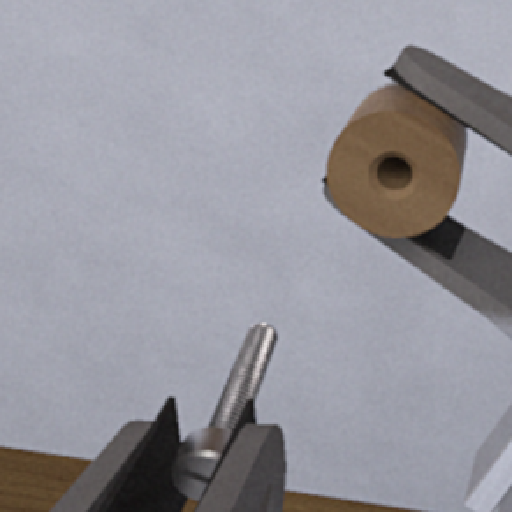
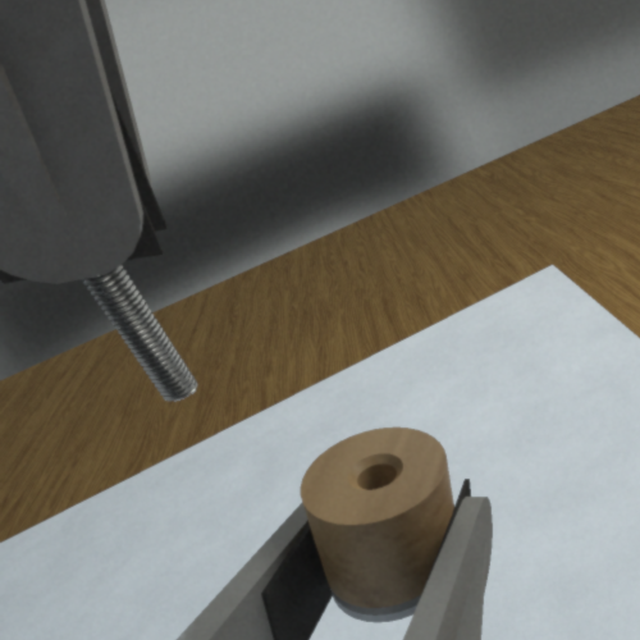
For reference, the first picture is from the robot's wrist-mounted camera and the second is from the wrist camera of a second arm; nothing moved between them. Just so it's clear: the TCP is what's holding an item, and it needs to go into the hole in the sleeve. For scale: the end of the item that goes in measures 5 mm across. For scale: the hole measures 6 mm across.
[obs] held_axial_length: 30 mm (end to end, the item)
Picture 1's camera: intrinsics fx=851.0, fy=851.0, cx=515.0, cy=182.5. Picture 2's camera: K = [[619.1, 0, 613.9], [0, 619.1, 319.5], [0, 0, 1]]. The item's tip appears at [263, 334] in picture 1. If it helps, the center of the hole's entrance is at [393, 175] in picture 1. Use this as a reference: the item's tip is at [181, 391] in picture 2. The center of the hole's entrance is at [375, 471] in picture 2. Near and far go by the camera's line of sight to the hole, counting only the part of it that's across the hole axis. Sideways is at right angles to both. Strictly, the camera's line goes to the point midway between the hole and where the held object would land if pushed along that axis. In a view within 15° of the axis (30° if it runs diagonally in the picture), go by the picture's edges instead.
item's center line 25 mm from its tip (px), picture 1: [217, 452]
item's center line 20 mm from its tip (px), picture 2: [109, 283]
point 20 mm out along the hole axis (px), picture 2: [351, 366]
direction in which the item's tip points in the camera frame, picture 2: [0.11, 0.82, 0.56]
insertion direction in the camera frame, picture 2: [-0.01, 0.87, 0.49]
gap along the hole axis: 11.1 mm
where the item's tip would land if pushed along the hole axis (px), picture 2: [203, 446]
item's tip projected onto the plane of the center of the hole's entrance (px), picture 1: [281, 301]
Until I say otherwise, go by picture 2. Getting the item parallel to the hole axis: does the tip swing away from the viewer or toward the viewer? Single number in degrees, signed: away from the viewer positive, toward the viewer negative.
0
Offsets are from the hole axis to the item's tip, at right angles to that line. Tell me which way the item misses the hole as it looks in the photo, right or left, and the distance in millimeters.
Left, 22.1 millimeters
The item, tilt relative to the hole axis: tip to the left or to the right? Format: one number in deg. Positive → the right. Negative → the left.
9
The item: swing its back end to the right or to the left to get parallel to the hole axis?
right
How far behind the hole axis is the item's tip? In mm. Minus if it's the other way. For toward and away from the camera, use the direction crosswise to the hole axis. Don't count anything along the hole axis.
21.7
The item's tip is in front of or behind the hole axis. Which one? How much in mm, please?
behind, 21.7 mm
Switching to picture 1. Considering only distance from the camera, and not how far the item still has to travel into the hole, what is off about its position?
It is too far from the camera
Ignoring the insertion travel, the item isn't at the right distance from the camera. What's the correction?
Bring it closer to the camera.
